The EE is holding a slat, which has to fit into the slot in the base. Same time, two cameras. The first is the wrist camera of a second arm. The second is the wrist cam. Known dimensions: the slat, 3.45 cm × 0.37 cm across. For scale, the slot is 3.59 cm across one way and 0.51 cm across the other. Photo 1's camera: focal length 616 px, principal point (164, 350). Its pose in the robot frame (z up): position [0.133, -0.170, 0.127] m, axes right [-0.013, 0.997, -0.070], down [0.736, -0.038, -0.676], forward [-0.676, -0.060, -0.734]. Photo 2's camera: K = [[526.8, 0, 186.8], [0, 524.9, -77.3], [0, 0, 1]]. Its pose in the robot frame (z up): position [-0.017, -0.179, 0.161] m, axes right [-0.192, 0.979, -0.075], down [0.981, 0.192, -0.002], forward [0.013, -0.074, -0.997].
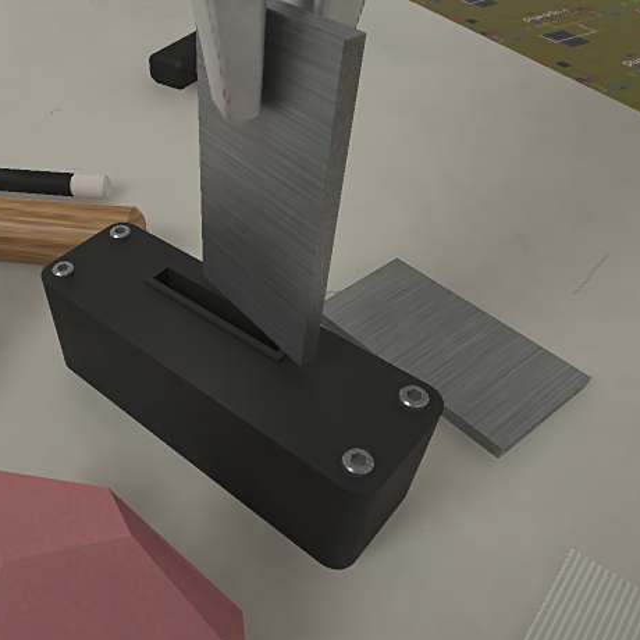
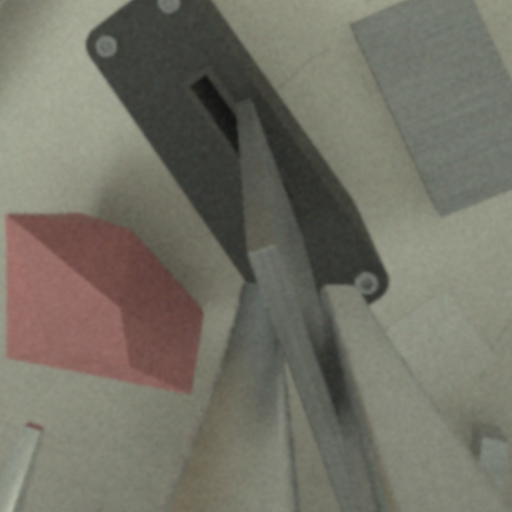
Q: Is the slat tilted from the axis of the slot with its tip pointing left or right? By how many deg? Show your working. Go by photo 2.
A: Tip at (268, 169)
50 mm back along its center line: (298, 322)
If it were straight, that would be at (296, 331)
The difference has a component of 3.3 px right
At about 7.04 px/mm, that's 3.3 / 7.04 = 0.5 mm
Its rear end leans asin(0.5 / 50) = 1° that way, so its tip points left
Final answer: 1° left

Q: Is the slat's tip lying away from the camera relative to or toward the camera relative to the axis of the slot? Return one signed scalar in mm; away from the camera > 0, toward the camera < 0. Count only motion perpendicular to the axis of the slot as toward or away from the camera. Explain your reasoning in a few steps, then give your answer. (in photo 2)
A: Photo 2: tip at (268, 169), slot at (241, 141)
Photo 1: tip at (254, 314), slot at (218, 306)
Let g be the gap along the axis, d the offset away from photo 2's camera, and s the offset to the right in photo 2
s ≈ 5.8 mm
In photo 2 it looks 6.4 mm out along the axis: 0.38 g + 0.92 d - 0.05 s = 6.4
In photo 1 it looks -1.9 mm out along the axis: 0.73 g - 0.64 d + 0.24 s = -1.9
Solving: g = 1.4 mm, d = 6.7 mm
Final answer: 6.7

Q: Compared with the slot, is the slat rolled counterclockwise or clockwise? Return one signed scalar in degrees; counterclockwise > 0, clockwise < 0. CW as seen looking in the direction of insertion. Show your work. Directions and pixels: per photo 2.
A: Across its tip, its midline runs from (261, 171) to (276, 166)
Matched to the slot, that would run from (262, 173) to (275, 164)
So it's rolled about 15° clockwise
Final answer: -15

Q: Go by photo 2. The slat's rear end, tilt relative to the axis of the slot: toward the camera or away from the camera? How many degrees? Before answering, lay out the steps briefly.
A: If it were straight, the slat would be seen about 25° from end-on
It's seen about 24° from end-on
Its rear end leans 25 - 24 = 1° toward the camera, so its tip points away from the camera
Final answer: 1° toward

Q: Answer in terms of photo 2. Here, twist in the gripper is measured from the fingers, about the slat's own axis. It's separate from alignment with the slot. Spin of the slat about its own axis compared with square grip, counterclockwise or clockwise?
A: counterclockwise

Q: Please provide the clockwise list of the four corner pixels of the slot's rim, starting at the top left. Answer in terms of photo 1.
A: (152, 278), (167, 267), (291, 337), (276, 351)

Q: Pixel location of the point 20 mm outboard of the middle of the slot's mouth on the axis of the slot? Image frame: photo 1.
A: (217, 232)

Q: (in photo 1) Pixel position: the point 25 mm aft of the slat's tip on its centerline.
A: (259, 214)

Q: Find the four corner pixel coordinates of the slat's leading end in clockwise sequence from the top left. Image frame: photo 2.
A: (236, 103), (250, 97), (302, 236), (287, 241)

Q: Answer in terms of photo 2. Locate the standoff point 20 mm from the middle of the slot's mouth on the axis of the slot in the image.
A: (243, 181)

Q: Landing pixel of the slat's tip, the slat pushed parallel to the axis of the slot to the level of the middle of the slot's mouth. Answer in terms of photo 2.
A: (268, 166)

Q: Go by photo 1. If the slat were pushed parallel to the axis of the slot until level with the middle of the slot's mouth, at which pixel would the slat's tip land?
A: (254, 319)
